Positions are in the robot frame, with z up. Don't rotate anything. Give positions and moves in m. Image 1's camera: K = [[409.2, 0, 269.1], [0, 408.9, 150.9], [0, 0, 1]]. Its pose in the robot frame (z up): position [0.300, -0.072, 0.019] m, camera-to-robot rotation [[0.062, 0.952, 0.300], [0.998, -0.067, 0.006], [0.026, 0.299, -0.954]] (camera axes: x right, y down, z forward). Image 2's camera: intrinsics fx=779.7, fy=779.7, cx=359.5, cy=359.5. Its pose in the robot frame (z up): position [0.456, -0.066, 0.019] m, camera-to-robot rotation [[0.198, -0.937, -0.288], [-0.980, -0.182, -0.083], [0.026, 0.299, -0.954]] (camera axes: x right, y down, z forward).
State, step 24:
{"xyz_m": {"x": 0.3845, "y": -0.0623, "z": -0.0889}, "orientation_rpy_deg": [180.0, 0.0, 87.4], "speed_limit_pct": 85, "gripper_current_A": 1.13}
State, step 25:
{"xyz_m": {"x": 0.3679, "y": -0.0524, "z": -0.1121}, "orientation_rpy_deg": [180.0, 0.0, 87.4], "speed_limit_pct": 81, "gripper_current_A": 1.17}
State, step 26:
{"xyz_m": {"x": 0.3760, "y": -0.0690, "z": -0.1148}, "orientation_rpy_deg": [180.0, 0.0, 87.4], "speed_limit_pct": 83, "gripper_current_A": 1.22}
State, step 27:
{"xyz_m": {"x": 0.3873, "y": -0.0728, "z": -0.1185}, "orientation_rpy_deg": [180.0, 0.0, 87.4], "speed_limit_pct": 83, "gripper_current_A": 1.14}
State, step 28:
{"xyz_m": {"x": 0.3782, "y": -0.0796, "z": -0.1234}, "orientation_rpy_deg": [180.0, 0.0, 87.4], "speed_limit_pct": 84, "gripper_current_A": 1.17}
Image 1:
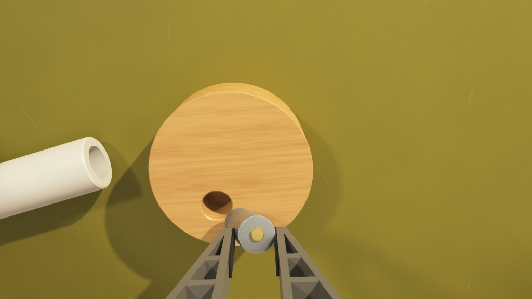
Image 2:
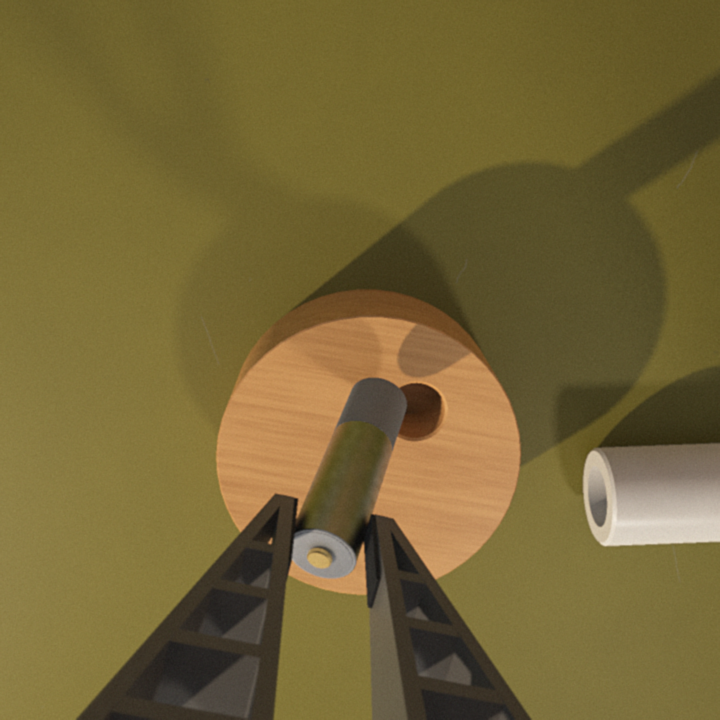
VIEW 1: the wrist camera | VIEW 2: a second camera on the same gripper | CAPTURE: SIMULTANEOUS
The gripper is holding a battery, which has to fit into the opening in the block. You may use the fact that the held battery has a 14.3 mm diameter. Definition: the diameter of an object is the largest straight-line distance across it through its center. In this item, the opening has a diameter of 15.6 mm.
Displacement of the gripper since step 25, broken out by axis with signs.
{"x": 0.0103, "y": -0.0272, "z": -0.0113}
